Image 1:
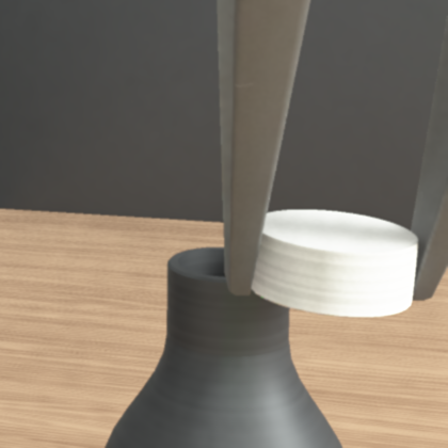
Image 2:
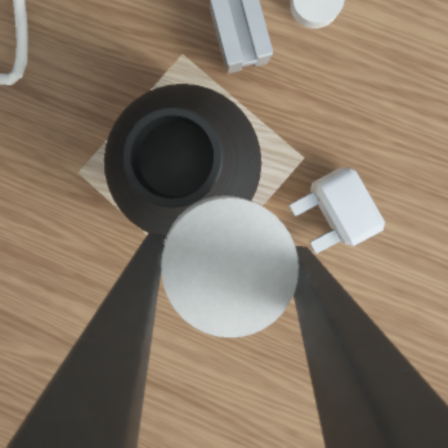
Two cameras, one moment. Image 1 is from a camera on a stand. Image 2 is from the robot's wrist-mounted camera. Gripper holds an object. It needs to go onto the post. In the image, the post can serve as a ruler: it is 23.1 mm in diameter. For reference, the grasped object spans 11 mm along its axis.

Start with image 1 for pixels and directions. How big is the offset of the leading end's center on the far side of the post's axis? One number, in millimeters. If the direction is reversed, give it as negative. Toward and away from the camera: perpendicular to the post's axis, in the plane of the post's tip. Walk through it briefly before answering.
Leading end at x=328, y=291, post at x=228, y=262
Gap along the axis ≈ 1.0 mm
Pushed straight on, it lands at x=328, y=297
Its miss has a component of 29.1 px nearer to the camera
Scale that way ≈ 1.61 px/mm
Offset = 29.1 / 1.61 = 18.1 mm
=> -18.1
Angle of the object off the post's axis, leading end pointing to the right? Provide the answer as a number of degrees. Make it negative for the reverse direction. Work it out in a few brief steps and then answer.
Leading end at x=328, y=291
10 mm back along its center line: x=333, y=236
If it were straight, that would be at x=330, y=236
The difference has a component of 3.6 px to the right
At about 6.02 px/mm, that's 3.6 / 6.02 = 0.6 mm
Its tail end leans asin(0.6 / 10) = 3° that way, so its leading end points to the left
=> -3
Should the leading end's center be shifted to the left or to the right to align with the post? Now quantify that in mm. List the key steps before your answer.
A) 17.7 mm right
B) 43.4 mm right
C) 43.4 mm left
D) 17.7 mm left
Leading end at x=328, y=291, post at x=228, y=262
Gap along the axis ≈ 1.0 mm
Pushed straight on, it lands at x=328, y=297
Its miss has a component of 100.2 px to the right
Scale that way ≈ 5.65 px/mm
Offset = 100.2 / 5.65 = 17.7 mm
=> D
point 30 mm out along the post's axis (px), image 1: x=231, y=108
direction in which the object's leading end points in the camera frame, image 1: [-0.04, 0.98, 0.19]
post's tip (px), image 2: x=172, y=156
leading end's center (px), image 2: x=224, y=258
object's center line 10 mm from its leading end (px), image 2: x=229, y=266
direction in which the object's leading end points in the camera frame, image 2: [0.00, 0.06, 1.00]
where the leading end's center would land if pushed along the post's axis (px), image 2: x=224, y=257
